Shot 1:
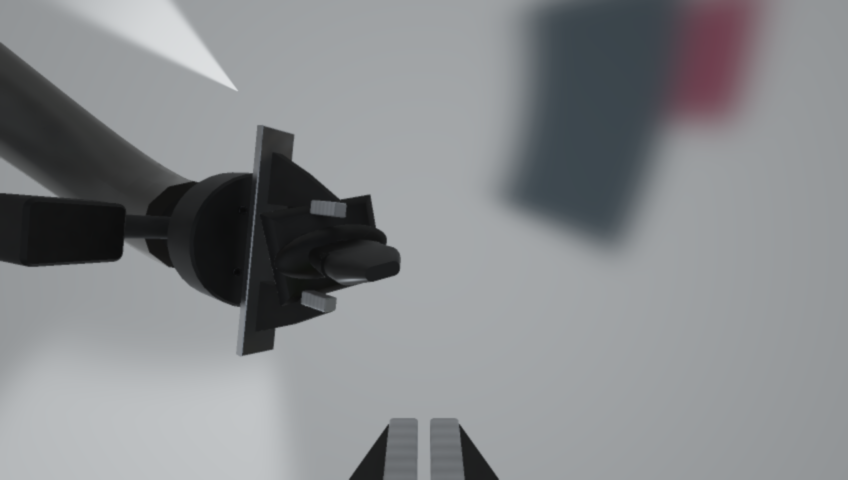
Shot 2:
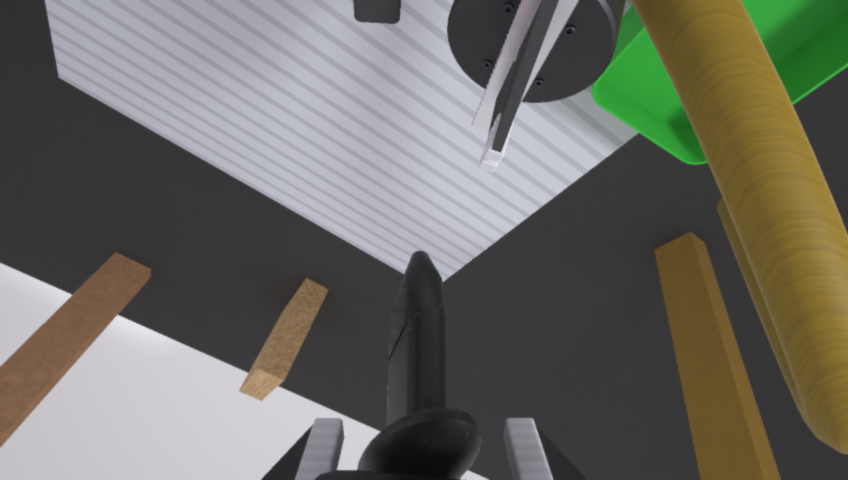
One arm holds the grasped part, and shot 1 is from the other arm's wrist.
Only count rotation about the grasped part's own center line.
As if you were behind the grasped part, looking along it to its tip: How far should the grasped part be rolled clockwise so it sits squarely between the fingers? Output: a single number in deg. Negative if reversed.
-17
